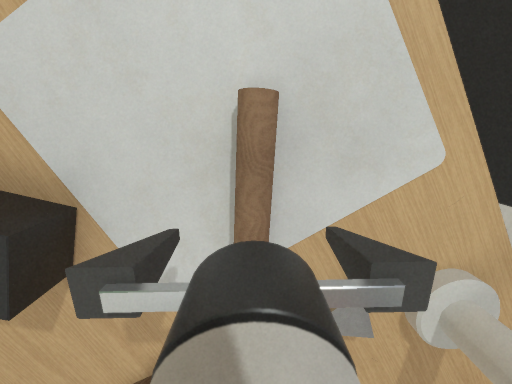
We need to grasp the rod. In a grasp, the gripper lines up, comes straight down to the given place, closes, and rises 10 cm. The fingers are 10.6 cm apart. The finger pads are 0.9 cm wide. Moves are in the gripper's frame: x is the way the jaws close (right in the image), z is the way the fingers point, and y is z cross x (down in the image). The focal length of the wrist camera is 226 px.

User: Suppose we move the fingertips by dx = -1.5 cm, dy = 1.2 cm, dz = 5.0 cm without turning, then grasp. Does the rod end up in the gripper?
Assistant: Yes.

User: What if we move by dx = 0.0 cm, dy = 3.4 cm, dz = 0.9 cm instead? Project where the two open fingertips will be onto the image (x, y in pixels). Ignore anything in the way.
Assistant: [187, 268] and [319, 266]

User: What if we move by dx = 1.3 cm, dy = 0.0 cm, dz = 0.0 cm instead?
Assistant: [196, 233] and [342, 231]

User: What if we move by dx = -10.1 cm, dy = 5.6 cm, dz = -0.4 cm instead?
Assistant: [51, 306] and [191, 303]
